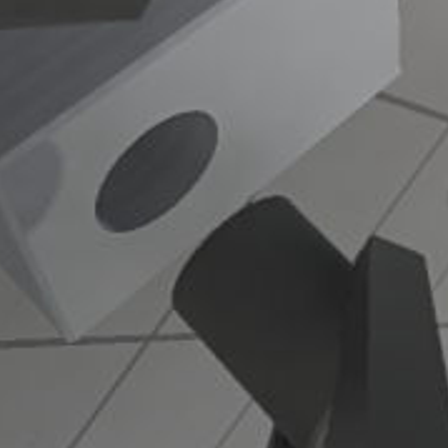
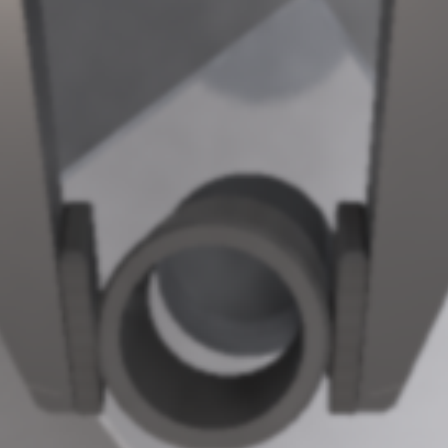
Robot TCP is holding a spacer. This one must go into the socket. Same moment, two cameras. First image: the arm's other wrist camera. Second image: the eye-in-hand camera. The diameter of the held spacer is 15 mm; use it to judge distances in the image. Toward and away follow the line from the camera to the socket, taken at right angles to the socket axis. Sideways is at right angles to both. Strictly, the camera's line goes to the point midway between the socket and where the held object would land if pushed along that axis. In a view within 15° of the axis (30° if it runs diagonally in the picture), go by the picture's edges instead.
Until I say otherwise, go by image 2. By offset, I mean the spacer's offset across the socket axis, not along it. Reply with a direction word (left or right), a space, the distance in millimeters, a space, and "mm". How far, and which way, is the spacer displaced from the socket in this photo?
left 1.6 mm
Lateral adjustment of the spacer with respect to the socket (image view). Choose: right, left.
Right
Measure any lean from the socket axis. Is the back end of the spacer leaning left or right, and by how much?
Left, 2°
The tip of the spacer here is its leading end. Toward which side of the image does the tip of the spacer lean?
Right
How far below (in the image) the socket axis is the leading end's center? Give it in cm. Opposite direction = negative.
0.09
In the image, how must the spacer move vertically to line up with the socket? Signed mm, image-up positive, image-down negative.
+0.9 mm
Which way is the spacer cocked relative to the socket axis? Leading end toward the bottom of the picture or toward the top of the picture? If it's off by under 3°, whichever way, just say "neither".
neither
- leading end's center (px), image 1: [234, 255]
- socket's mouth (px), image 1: [158, 172]
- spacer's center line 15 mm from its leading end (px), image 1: [335, 363]
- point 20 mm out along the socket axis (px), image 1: [289, 301]
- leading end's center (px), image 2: [227, 297]
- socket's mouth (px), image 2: [247, 266]
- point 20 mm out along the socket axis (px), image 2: [248, 299]
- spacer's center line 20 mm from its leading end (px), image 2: [211, 338]
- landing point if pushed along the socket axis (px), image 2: [228, 278]
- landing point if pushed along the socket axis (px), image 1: [160, 182]
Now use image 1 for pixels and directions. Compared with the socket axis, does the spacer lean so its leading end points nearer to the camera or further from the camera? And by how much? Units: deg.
nearer, 1°
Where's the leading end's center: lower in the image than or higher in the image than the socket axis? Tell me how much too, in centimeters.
lower, 0.06 cm
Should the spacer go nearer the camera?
Yes
